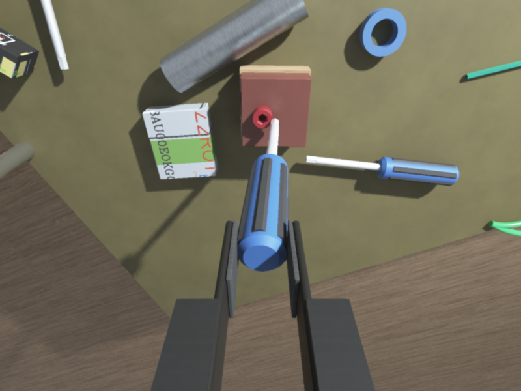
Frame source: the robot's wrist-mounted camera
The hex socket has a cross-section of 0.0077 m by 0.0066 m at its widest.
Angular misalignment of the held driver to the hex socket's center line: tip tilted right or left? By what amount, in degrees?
Right, 4 degrees

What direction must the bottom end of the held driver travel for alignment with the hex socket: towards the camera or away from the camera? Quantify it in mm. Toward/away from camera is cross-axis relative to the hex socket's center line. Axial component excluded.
Towards, 3 mm

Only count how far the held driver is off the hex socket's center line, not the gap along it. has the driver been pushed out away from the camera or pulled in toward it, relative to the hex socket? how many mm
pushed out away from the camera, 3 mm

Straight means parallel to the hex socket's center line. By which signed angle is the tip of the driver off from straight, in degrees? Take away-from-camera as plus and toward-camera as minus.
-2°

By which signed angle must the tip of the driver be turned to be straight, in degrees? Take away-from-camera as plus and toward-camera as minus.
+2°

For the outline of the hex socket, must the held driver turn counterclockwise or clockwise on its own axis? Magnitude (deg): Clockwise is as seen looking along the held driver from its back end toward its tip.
Hard to tell from this view: probably between 14 degrees clockwise and 15 degrees counterclockwise. I'd look again from closer, or from another side.
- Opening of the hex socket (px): (262, 119)
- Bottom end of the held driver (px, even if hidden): (274, 122)
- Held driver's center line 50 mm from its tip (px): (272, 149)
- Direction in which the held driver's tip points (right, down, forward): [0.07, -0.56, 0.83]
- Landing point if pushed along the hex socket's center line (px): (274, 122)
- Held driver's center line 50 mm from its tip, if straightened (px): (277, 147)
